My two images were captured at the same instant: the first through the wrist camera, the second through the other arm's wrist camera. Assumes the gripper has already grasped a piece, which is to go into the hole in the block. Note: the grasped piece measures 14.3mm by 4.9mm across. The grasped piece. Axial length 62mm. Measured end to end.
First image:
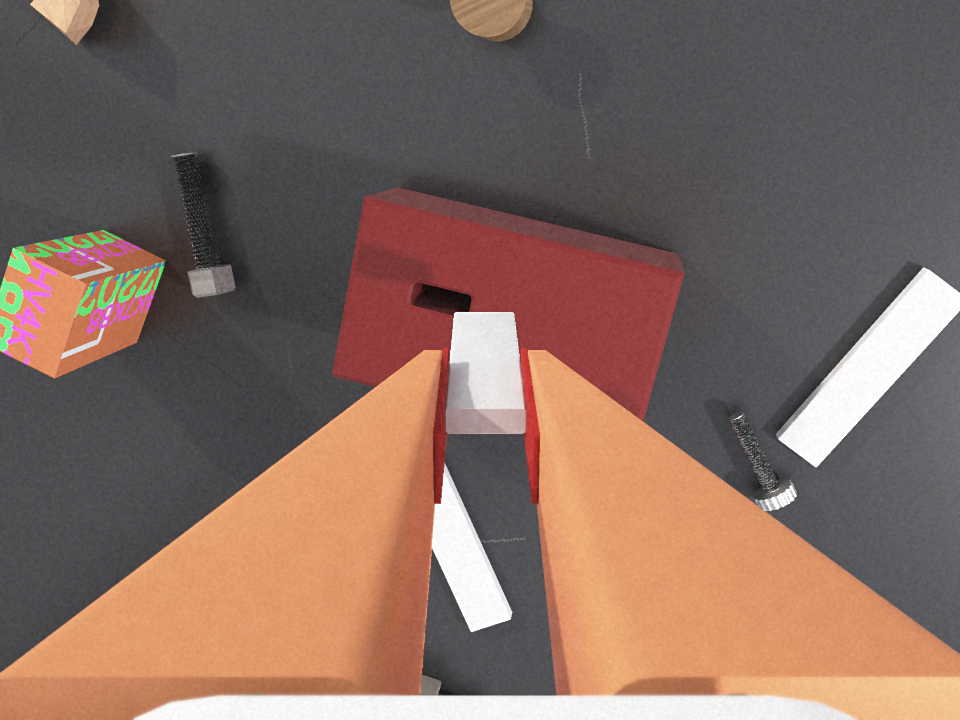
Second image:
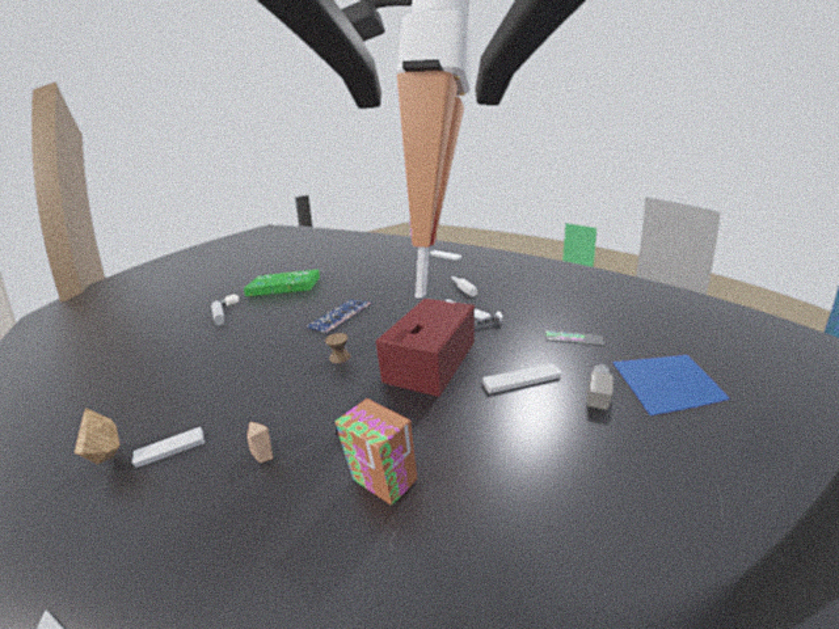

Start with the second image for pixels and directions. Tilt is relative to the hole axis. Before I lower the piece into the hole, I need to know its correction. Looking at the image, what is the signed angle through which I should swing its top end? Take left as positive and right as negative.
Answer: 7°
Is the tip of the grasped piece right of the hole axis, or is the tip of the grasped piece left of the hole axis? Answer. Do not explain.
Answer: Right
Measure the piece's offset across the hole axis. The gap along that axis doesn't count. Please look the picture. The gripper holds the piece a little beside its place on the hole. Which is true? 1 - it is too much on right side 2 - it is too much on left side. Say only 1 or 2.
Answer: 1
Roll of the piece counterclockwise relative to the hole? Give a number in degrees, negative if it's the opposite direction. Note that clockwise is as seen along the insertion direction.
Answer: 12
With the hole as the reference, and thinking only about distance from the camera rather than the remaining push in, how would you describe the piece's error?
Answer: Further from the camera than the target
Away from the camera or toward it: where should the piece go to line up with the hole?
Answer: Toward it
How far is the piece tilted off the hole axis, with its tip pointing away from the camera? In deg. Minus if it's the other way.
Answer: -7
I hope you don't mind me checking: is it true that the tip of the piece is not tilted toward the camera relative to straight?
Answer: No
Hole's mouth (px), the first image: [440, 300]
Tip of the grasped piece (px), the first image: [484, 321]
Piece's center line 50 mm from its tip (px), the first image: [485, 396]
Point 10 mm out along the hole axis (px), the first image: [432, 307]
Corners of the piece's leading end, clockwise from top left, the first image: [454, 312], [514, 312], [514, 331], [454, 331]
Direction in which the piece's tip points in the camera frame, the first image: [0.00, -0.32, 0.95]
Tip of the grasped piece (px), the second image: [420, 295]
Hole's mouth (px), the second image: [416, 328]
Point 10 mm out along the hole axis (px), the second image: [416, 316]
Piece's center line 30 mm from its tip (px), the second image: [423, 257]
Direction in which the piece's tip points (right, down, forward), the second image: [-0.07, 0.95, 0.30]
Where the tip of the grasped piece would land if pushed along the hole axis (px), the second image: [422, 320]
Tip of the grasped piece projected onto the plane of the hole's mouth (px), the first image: [496, 305]
